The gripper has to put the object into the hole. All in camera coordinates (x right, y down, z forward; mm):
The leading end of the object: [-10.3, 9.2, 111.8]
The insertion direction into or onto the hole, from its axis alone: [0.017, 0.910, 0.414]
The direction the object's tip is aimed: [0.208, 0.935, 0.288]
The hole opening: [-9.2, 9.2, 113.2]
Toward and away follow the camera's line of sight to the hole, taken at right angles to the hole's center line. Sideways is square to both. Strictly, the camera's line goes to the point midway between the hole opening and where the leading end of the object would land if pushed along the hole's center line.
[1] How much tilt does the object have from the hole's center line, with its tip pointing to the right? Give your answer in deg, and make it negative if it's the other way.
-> 10.2
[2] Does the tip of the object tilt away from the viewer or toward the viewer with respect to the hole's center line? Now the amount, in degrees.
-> toward, 8.4°
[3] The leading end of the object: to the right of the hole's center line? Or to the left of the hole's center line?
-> left
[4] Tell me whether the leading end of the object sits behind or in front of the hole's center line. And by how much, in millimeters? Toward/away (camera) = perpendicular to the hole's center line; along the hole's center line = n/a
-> in front, 1.2 mm
